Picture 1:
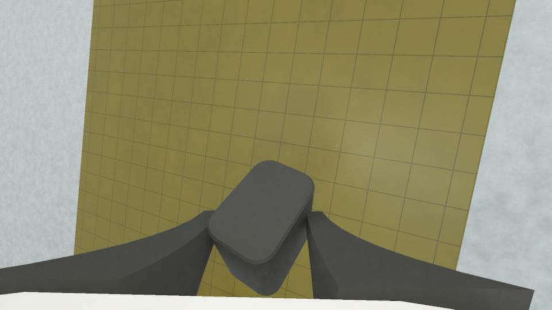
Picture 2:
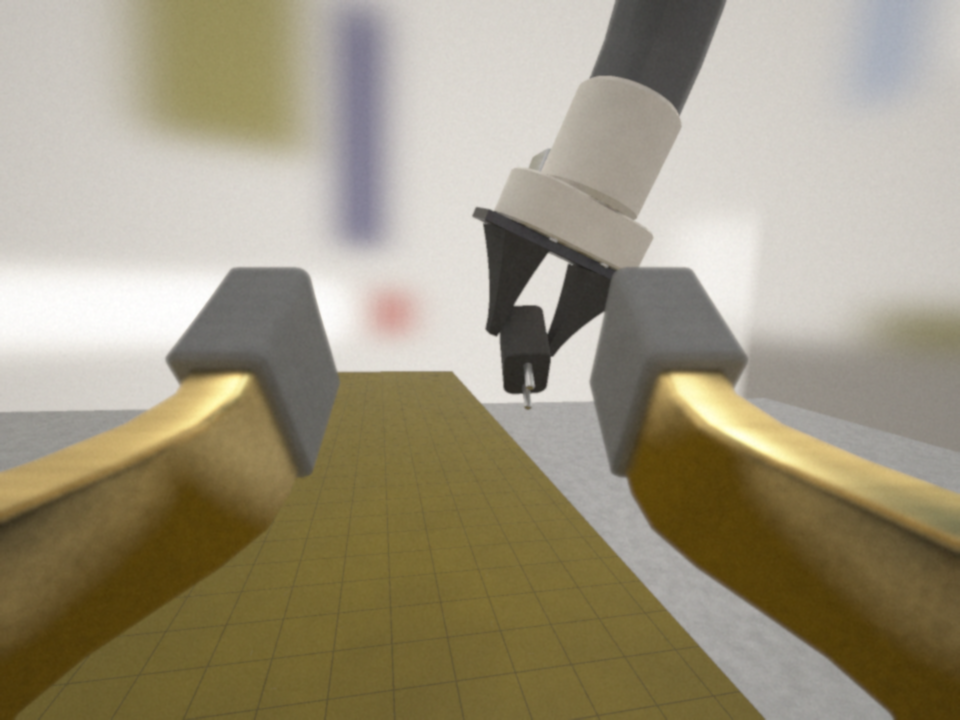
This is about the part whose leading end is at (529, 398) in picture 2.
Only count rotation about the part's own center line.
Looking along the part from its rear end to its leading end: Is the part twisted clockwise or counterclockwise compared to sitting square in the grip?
clockwise
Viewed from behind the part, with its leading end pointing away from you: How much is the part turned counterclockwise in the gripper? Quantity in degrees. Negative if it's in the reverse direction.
-31
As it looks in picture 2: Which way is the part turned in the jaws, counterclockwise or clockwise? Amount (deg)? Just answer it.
counterclockwise, 31 deg
